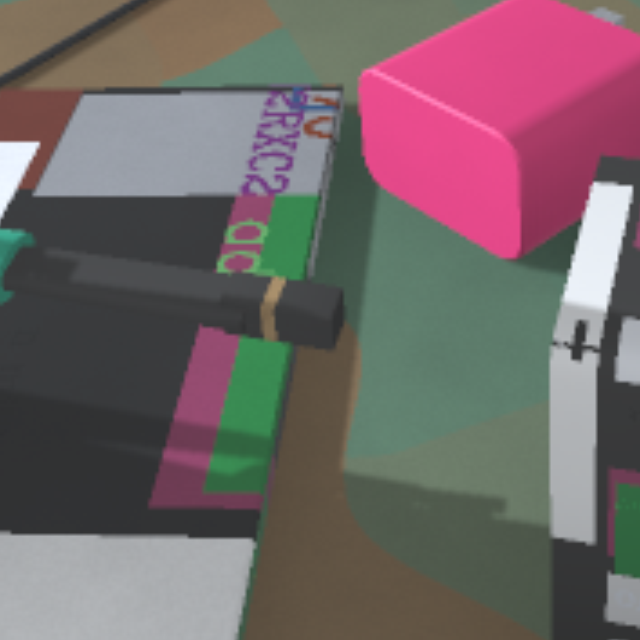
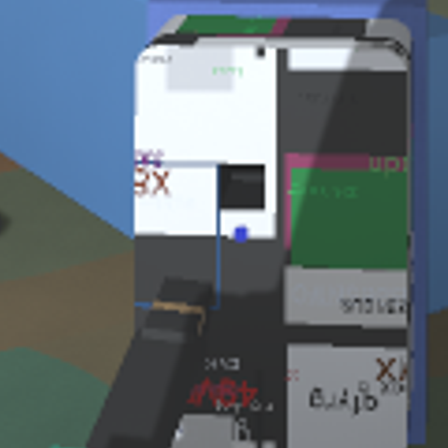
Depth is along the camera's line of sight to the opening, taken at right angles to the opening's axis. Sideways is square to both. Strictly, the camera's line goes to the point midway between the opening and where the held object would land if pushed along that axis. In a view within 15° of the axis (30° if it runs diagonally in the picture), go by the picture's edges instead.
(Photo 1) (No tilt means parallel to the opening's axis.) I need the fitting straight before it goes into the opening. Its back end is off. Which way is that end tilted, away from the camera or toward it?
Toward the camera.
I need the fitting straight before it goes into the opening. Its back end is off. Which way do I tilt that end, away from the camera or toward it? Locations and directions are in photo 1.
Away from the camera.
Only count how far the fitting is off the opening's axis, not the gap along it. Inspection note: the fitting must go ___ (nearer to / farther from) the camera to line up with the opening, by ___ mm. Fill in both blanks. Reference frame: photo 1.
Nearer to, 2.5 mm
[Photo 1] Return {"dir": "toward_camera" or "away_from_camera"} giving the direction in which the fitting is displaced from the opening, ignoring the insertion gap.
{"dir": "away_from_camera"}
